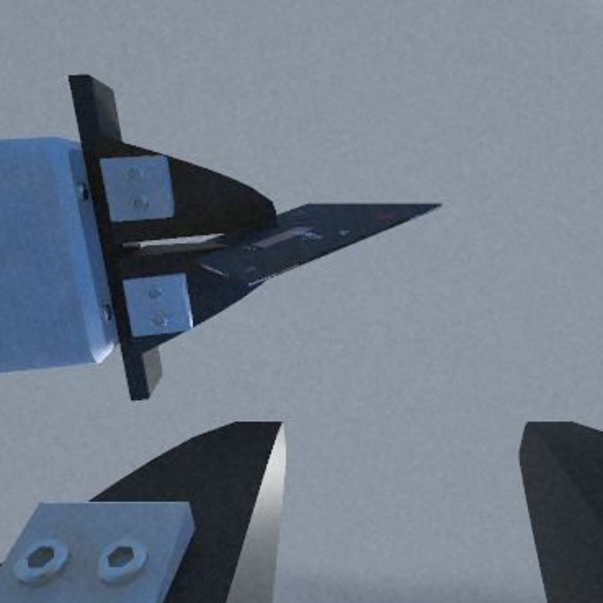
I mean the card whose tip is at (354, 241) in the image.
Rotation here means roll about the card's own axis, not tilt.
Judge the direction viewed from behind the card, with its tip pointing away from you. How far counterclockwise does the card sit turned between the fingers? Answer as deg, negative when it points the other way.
-14
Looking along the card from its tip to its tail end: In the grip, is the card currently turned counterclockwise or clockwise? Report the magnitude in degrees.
Counterclockwise, 14 degrees
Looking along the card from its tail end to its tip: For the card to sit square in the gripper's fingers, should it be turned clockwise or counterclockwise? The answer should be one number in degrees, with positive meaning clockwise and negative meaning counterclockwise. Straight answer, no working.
-14
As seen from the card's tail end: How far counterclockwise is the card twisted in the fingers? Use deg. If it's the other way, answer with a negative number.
-14
